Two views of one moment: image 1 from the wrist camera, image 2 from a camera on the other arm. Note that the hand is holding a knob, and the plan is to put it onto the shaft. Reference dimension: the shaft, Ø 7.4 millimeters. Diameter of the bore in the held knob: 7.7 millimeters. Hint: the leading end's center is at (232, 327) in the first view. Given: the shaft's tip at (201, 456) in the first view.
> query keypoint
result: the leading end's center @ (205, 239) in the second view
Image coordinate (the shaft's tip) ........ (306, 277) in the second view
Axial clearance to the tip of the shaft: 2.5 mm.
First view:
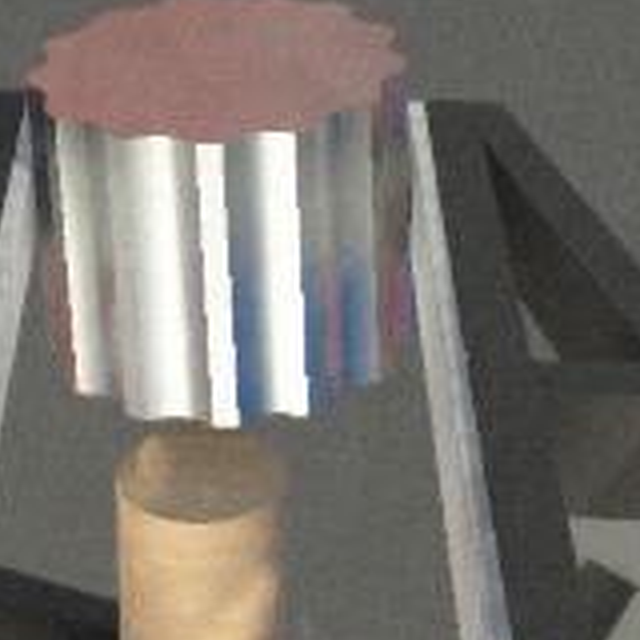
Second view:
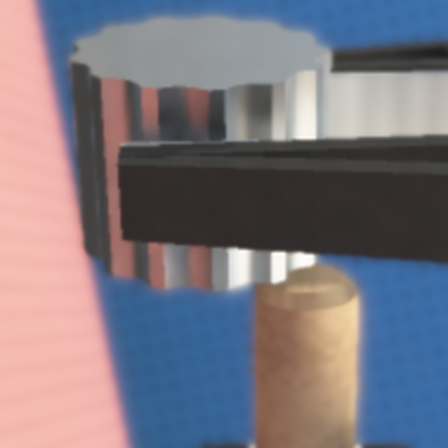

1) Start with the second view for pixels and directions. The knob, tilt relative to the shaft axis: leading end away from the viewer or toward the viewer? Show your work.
Leading end at (205, 239)
10 mm back along its center line: (201, 99)
If it were straight, that would be at (201, 96)
The difference has a component of 2.0 px toward the viewer
At about 4.14 px/mm, that's 2.0 / 4.14 = 0.5 mm
Its tail end leans asin(0.5 / 10) = 3° that way, so its leading end points away from the viewer
Answer: away
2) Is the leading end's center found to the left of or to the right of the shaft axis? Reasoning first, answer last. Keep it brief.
Leading end at (205, 239), shaft at (306, 277)
Gap along the axis ≈ 2.5 mm
Pushed straight on, it lands at (206, 272)
Its miss has a component of 99.5 px to the left
Scale that way ≈ 14.41 px/mm
Offset = 99.5 / 14.41 = 6.9 mm
Answer: left
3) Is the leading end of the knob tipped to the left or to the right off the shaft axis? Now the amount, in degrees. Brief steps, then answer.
Leading end at (205, 239)
10 mm back along its center line: (201, 99)
If it were straight, that would be at (201, 96)
The difference has a component of 0.5 px to the right
At about 15.3 px/mm, that's 0.5 / 15.3 = 0.0 mm
Its tail end leans asin(0.0 / 10) = 0° that way
Answer: 0 degrees
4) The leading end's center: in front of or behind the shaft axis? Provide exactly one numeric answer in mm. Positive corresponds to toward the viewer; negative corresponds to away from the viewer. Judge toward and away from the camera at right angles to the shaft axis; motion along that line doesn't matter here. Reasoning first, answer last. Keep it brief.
The second view: leading end at (205, 239), shaft at (306, 277)
The first view: leading end at (232, 327), shaft at (201, 456)
Let g be the gap along the axis, d the offset away from the second view's camera, and s the offset to the right in the second view
s ≈ -6.9 mm
In the second view it looks 2.6 mm out along the axis: 0.92 g + 0.38 d + 0.01 s = 2.6
In the first view it looks 1.5 mm across the axis (right is positive): 1.0 d - 0.07 s = 1.5
Solving: g = 2.5 mm, d = 1.0 mm
Answer: -1.0
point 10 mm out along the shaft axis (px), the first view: (199, 252)
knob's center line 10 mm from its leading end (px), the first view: (220, 130)
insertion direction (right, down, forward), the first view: [-0.01, 0.94, 0.34]
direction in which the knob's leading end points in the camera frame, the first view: [0.04, 0.94, 0.34]
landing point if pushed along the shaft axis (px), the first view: (232, 374)
